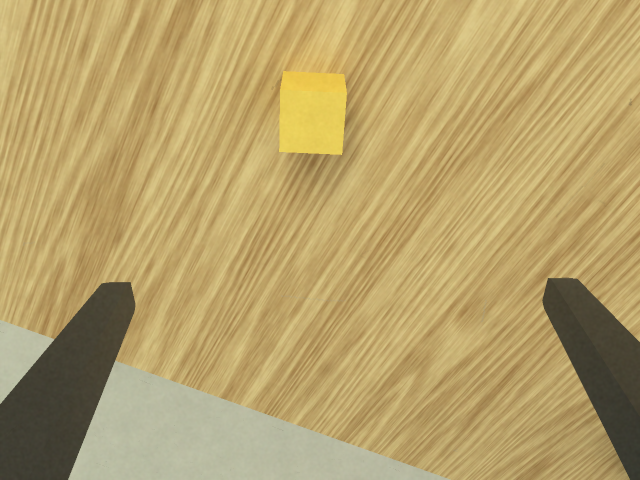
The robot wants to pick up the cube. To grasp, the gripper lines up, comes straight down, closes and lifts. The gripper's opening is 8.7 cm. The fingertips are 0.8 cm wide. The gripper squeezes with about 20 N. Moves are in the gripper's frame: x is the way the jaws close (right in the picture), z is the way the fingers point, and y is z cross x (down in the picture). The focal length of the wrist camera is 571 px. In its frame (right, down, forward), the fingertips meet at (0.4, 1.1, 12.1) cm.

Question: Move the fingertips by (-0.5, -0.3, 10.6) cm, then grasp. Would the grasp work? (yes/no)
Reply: yes

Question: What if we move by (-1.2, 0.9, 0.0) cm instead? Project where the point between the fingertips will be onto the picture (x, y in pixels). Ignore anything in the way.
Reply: (284, 323)

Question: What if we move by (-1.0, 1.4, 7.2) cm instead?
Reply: (299, 194)

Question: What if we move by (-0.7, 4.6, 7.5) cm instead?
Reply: (312, 267)

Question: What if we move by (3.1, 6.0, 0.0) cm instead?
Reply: (453, 470)
